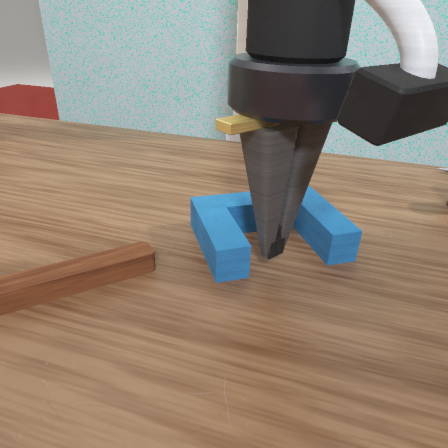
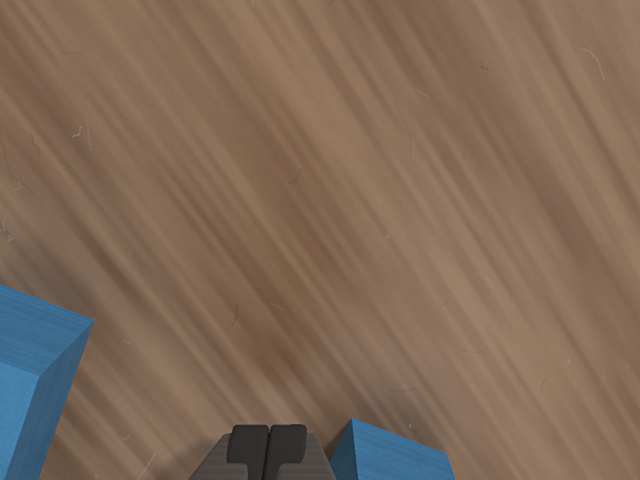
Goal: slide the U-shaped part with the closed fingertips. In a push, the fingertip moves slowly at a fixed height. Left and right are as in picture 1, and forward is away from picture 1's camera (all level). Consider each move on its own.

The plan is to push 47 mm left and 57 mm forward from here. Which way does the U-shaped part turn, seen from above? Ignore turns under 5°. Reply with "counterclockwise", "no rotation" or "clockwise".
clockwise

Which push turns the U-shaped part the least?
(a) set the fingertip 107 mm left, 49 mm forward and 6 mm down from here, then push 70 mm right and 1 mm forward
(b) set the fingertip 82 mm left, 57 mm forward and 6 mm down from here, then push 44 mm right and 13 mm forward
(a)
